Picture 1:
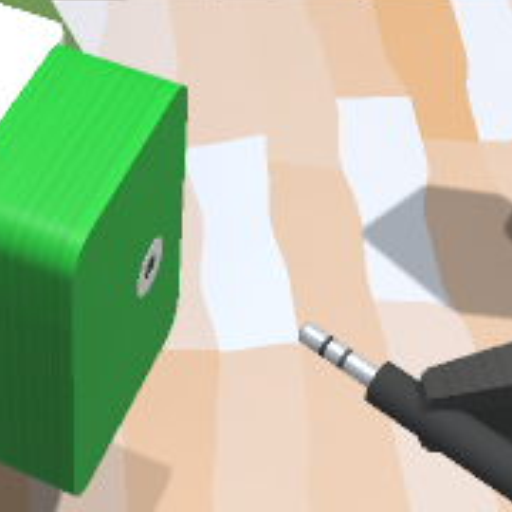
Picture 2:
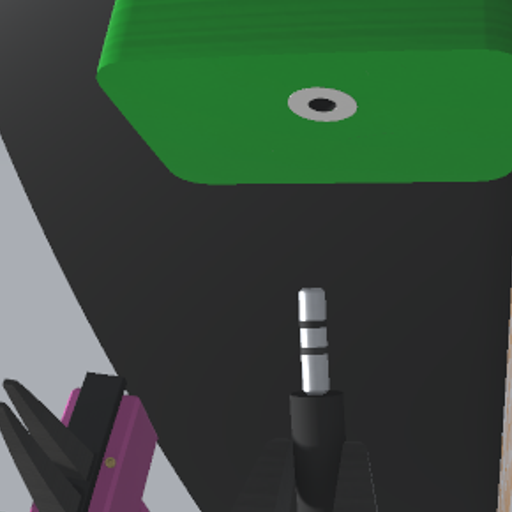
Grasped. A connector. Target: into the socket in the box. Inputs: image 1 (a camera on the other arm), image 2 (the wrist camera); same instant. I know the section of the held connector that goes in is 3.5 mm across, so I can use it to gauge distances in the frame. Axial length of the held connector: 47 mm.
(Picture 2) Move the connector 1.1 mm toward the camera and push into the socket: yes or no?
No. Tilt the connector's back end 5.0° left and 14.6° toward the camera, pivoting on its tip. Then make that move, and guide it straight in.
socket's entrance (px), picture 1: (150, 266)
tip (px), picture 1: (302, 330)
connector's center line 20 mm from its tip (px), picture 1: (411, 404)
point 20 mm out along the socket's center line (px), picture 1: (265, 309)
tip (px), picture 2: (311, 288)
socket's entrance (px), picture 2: (322, 104)
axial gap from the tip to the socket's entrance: 26.7 mm
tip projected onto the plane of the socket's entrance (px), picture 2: (323, 108)
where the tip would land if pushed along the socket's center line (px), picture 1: (147, 271)
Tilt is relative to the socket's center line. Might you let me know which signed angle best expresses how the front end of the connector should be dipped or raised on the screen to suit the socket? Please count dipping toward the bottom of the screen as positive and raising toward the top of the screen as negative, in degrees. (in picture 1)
+13.2°
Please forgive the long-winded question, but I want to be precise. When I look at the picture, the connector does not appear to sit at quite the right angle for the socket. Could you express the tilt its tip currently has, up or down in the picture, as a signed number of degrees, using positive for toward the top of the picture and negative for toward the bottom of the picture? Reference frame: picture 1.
+13.2°
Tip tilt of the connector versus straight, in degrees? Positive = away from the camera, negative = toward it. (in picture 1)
+8.1°
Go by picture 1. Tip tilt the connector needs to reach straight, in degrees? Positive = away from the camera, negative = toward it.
-8.1°
